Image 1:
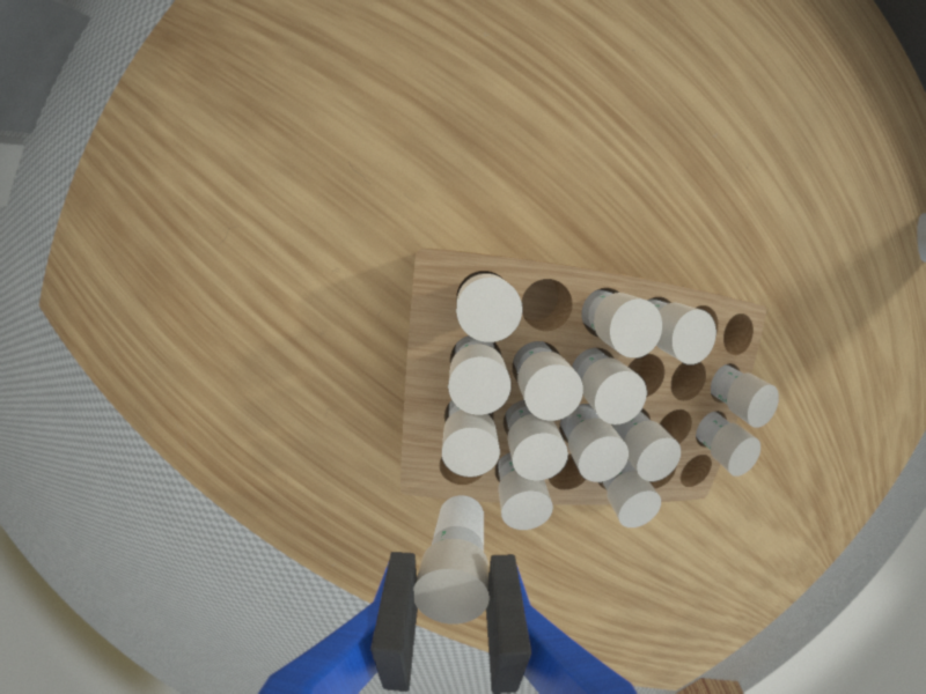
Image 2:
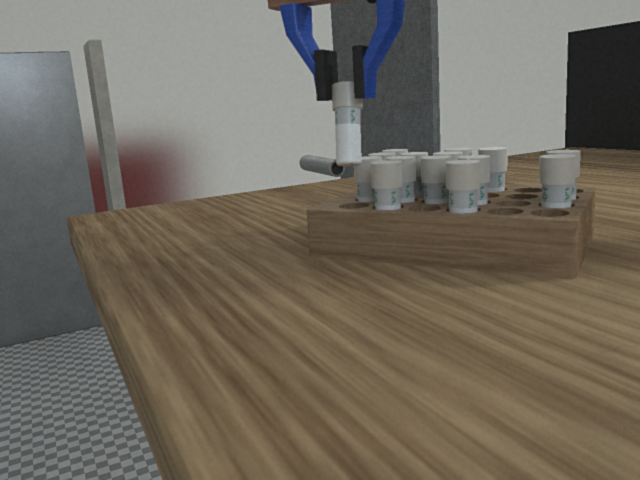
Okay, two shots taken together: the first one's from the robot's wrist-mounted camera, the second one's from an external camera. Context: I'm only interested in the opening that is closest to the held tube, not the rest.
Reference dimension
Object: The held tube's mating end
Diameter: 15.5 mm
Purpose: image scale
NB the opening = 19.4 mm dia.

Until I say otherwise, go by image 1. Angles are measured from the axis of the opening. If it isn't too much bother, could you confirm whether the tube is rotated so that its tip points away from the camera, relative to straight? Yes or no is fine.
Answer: Yes
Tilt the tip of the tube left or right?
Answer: Left
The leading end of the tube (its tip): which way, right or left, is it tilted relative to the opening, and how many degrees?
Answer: Right, 3°
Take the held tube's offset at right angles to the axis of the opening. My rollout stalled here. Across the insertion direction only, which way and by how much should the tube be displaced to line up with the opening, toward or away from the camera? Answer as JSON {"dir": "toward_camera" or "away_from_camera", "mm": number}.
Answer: {"dir": "toward_camera", "mm": 3.7}
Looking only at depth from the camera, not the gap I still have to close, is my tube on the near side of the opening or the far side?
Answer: It's on the far side.
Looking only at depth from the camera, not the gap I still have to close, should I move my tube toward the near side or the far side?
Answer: Toward the near side.
